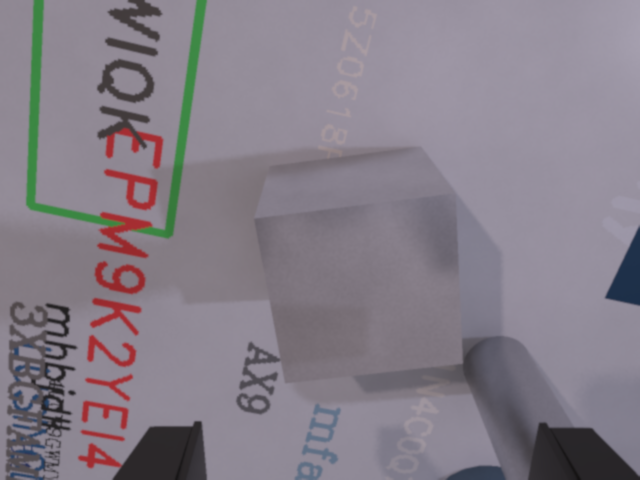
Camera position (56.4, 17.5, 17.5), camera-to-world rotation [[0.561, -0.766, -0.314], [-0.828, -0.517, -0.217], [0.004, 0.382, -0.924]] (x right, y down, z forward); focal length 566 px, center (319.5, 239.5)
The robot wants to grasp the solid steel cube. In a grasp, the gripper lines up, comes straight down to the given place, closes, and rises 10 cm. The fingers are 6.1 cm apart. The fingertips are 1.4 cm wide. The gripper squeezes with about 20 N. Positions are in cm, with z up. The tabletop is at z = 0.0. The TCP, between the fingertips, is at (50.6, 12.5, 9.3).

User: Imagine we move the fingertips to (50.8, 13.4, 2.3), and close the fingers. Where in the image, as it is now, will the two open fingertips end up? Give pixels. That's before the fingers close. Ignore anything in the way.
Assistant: (223, 259) and (430, 260)

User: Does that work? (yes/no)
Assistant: no

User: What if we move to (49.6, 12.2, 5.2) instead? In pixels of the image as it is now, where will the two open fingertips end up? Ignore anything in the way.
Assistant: (220, 366) and (456, 367)

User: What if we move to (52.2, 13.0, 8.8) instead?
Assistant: (226, 361) and (558, 363)

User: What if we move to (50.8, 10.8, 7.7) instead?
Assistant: (287, 424) and (568, 425)
